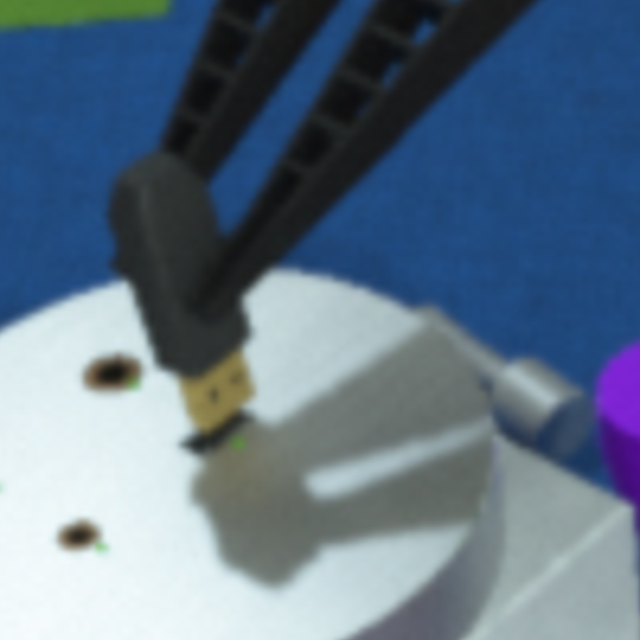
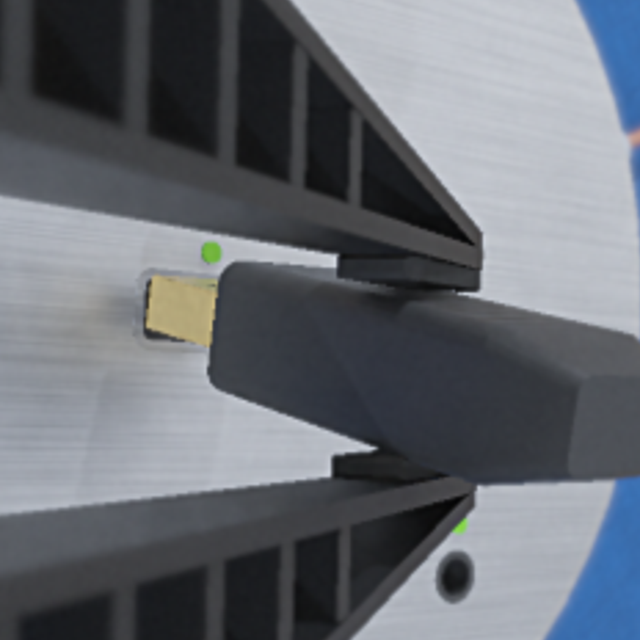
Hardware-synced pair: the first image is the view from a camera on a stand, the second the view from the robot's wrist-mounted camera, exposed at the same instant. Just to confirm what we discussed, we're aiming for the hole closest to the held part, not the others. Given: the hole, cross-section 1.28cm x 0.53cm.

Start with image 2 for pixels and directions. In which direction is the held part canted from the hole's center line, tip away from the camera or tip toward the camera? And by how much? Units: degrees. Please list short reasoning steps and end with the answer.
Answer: If it were straight, the held part would be seen about 34° from end-on
It's seen about 34° from end-on
Its rear end leans 34 - 34 = 0°
Answer: 0 deg
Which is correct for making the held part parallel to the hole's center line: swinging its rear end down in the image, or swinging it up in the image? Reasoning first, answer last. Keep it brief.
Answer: Tip at (208, 304)
30 mm back along its center line: (435, 371)
If it were straight, that would be at (444, 303)
The difference has a component of 67.5 px down in the image
At about 13.97 px/mm, that's 67.5 / 13.97 = 4.8 mm
Its rear end leans asin(4.8 / 30) = 9° that way, so its tip points up in the image
Answer: up
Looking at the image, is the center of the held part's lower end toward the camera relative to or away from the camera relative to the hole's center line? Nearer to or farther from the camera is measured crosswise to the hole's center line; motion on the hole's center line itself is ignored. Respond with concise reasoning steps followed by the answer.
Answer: Image 2: tip at (208, 304), hole at (207, 313)
Image 1: tip at (224, 410), hole at (215, 431)
Let g be the gap along the axis, d the offset away from image 2's camera, and s the offset downward in image 2
s ≈ -0.8 mm
In image 2 it looks 0.1 mm out along the axis: 0.55 g + 0.83 d = 0.1
In image 1 it looks 3.1 mm out along the axis: 0.75 g - 0.44 d + 0.49 s = 3.1
Solving: g = 3.4 mm, d = -2.1 mm
Answer: toward
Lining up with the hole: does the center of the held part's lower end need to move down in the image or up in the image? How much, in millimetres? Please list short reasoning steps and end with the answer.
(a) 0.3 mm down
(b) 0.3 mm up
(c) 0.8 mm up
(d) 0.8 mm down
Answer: Tip at (208, 304), hole at (207, 313)
Gap along the axis ≈ 3.4 mm
Pushed straight in, it lands at (187, 304)
Its miss has a component of 9.2 px up in the image
Scale that way ≈ 11.39 px/mm
Offset = 9.2 / 11.39 = 0.8 mm
Answer: d
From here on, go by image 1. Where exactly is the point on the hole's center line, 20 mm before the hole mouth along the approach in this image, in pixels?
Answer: (197, 341)
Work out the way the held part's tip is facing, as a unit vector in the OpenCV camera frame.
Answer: [0.14, 0.77, 0.63]
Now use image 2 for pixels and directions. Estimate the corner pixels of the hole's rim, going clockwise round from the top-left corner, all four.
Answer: (145, 277), (267, 290), (264, 347), (142, 339)
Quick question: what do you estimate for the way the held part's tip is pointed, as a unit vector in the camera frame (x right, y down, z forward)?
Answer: [-0.66, -0.21, 0.72]
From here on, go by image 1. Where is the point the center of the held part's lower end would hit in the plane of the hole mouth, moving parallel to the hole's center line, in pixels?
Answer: (227, 425)
